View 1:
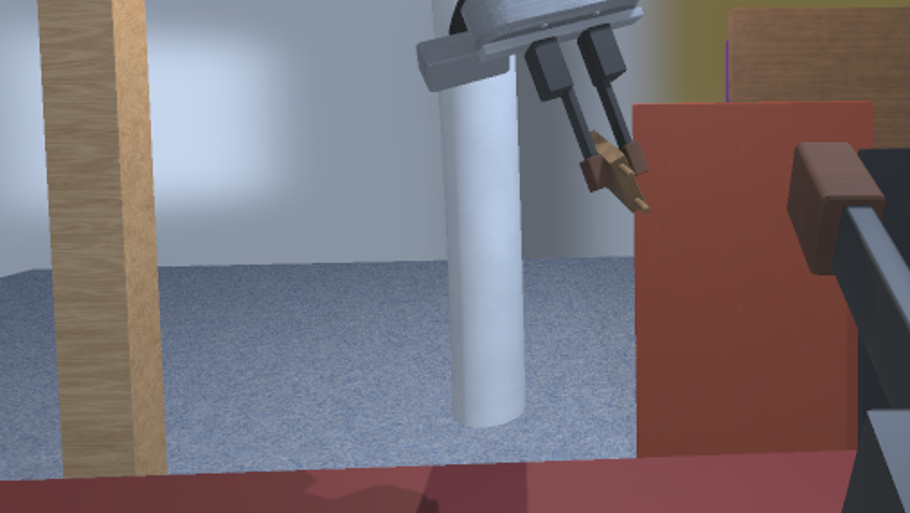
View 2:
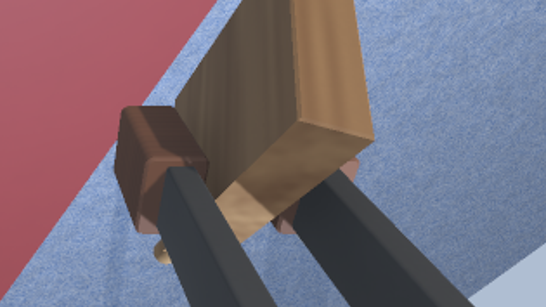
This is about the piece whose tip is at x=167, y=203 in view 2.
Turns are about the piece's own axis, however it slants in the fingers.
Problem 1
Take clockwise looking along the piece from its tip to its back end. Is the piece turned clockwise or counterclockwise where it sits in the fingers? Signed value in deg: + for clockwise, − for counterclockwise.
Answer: -15
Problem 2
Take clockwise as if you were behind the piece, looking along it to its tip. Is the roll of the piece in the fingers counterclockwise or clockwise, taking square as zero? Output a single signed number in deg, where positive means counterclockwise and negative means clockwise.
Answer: -15
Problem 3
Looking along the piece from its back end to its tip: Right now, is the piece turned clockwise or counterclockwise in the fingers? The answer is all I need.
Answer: clockwise
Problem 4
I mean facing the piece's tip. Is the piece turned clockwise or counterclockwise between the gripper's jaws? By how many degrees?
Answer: counterclockwise, 15°
